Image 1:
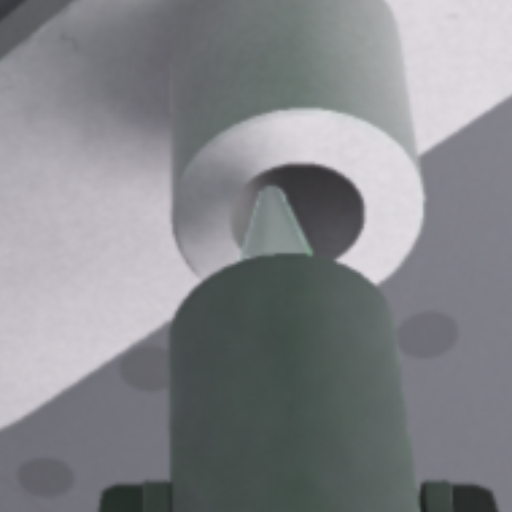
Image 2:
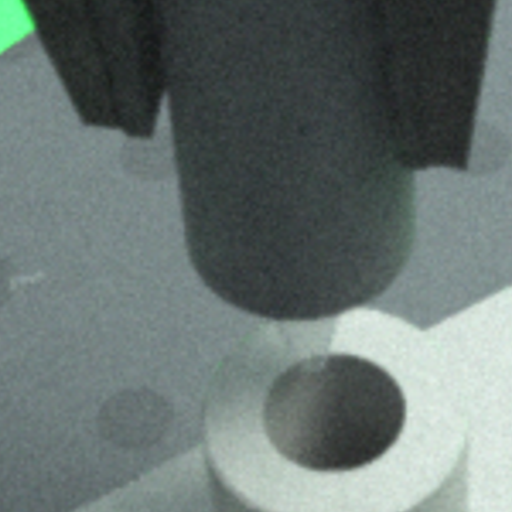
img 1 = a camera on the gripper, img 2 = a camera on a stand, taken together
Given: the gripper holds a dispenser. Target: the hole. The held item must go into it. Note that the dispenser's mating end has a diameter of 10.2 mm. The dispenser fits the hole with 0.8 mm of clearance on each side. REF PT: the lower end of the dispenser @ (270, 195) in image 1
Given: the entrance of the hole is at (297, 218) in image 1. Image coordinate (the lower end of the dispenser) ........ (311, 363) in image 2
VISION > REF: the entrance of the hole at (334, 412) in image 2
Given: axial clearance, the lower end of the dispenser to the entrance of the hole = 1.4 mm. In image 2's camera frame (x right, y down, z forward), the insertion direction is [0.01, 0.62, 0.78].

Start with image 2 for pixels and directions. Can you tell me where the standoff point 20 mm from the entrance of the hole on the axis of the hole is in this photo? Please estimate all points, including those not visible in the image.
(322, 264)

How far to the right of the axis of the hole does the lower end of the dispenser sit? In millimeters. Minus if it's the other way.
-2

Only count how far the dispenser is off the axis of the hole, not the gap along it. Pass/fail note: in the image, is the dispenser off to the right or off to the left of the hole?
Off to the left

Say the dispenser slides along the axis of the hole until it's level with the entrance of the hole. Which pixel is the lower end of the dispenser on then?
(312, 373)

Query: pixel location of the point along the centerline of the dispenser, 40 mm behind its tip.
(286, 39)

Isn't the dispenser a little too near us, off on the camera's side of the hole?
No

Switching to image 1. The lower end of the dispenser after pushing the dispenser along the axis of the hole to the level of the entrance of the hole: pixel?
(270, 185)

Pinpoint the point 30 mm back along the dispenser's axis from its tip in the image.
(289, 450)

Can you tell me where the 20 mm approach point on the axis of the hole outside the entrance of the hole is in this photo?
(309, 378)

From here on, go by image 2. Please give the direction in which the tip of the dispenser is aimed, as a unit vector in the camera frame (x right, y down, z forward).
[0.00, 0.62, 0.78]

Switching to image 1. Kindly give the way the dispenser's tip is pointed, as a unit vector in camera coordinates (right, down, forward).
[-0.01, -0.78, 0.62]
